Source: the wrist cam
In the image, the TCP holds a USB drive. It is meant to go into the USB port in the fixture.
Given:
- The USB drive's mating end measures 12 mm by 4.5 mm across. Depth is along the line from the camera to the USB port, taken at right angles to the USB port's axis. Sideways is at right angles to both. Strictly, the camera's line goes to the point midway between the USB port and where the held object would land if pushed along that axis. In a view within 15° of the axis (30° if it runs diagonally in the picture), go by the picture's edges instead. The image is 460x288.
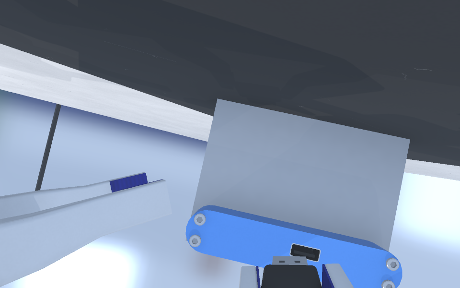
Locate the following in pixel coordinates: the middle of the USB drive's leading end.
[289, 262]
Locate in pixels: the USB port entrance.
[305, 252]
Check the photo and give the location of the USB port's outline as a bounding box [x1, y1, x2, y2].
[290, 243, 320, 261]
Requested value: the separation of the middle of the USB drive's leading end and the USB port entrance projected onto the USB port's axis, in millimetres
29 mm
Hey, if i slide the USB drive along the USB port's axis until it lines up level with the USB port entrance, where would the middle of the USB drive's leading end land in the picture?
[280, 242]
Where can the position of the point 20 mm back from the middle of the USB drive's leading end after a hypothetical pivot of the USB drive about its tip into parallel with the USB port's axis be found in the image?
[299, 282]
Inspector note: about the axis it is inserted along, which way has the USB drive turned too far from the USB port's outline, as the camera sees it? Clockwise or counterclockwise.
counterclockwise
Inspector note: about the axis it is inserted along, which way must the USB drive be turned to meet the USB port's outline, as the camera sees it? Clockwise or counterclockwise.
clockwise
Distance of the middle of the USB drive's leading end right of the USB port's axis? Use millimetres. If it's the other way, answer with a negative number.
-7
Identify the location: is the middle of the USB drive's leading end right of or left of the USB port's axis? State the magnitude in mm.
left, 7 mm
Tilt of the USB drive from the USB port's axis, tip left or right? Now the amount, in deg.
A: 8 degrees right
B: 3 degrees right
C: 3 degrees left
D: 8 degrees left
A
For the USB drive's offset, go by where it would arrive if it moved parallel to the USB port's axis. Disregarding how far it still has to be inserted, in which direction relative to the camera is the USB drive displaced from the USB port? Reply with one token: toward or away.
toward
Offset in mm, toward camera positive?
9 mm
